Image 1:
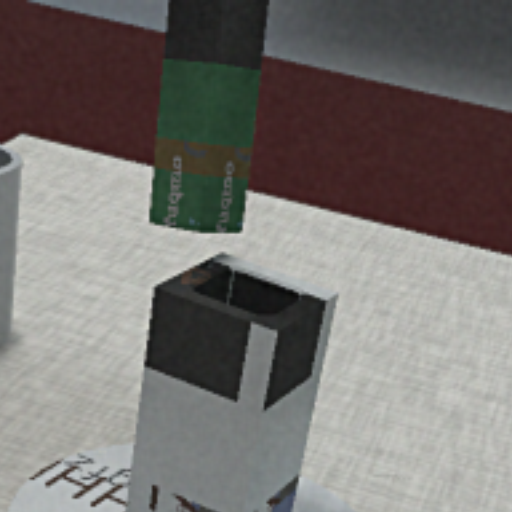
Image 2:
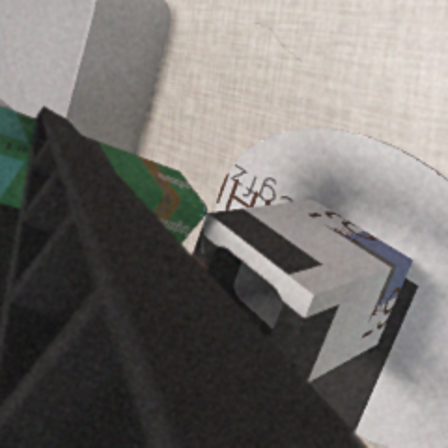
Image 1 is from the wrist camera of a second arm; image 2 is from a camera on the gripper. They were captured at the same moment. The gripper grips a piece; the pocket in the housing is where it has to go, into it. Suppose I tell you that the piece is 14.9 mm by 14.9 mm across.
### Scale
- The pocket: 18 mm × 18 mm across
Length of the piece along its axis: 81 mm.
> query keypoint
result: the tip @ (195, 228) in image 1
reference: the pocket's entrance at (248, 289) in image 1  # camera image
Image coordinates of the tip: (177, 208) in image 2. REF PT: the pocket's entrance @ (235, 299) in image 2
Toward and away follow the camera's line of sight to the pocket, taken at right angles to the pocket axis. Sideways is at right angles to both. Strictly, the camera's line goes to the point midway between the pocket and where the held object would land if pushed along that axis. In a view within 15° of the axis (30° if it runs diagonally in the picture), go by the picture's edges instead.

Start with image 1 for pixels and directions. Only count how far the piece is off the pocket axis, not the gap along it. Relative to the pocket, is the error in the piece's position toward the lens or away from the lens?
Away from the lens
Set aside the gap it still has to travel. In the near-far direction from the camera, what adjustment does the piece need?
Move it nearer the camera.
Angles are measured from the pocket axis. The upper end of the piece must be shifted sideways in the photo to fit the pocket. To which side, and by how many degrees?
Right, 3°
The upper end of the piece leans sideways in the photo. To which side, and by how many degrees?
Left, 3°
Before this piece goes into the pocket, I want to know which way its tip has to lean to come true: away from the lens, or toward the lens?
Away from the lens
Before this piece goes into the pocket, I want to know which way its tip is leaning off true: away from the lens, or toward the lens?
Toward the lens
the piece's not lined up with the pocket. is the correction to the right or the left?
to the right
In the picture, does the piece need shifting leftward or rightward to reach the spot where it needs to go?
It needs shifting rightward.
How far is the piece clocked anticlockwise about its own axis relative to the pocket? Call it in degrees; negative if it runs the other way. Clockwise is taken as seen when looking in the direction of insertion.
-13
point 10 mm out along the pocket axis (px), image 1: (256, 240)
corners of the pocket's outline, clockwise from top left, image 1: (187, 287), (230, 264), (307, 291), (267, 316)
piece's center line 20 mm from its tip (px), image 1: (206, 125)
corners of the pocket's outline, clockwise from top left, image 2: (216, 240), (284, 296), (257, 365), (193, 302)
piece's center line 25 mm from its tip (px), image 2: (109, 187)
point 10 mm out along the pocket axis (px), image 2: (210, 307)
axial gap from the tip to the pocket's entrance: 0.0039 m
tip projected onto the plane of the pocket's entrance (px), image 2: (187, 207)
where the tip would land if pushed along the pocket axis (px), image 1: (192, 246)
